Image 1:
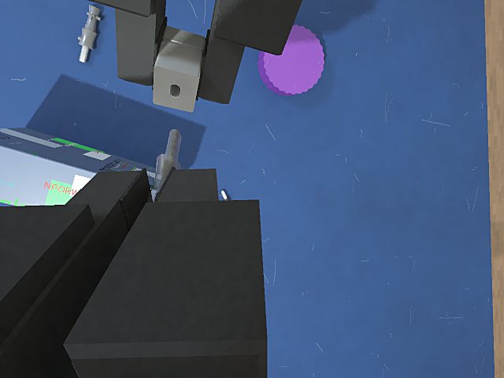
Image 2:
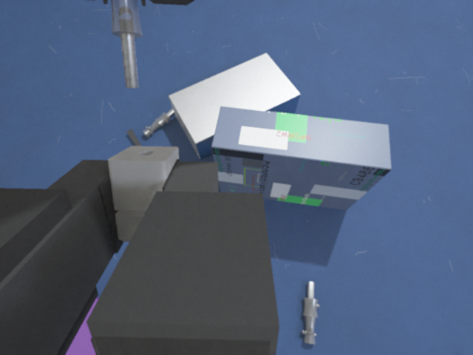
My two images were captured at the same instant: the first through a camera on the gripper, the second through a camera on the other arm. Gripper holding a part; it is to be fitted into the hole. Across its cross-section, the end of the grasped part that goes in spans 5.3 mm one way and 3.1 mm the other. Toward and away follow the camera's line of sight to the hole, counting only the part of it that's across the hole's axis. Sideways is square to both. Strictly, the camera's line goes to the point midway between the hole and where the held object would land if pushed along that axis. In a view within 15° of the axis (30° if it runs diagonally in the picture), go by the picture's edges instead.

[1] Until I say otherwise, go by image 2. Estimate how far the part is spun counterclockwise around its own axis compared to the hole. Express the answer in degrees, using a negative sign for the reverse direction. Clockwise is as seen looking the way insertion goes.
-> 18.1
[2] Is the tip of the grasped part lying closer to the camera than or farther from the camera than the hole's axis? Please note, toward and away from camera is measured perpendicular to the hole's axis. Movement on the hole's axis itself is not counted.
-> Farther
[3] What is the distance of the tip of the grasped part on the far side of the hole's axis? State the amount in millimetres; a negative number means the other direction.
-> 3.2
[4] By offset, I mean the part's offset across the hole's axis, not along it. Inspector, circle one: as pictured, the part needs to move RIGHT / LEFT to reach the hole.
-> Right
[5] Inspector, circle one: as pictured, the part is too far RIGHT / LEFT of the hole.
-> Left
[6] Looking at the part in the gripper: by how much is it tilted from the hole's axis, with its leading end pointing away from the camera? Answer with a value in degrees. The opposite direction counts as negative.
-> 0.3
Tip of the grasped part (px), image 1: [175, 134]
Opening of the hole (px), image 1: [175, 91]
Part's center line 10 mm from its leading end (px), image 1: [170, 158]
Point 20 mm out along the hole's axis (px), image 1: [165, 134]
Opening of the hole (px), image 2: [146, 152]
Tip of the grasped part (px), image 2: [132, 87]
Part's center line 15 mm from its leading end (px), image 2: [126, 24]
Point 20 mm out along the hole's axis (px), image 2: [139, 75]
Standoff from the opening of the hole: 17.0 mm
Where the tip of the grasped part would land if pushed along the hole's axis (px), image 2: [138, 150]
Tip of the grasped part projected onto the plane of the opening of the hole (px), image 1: [183, 98]
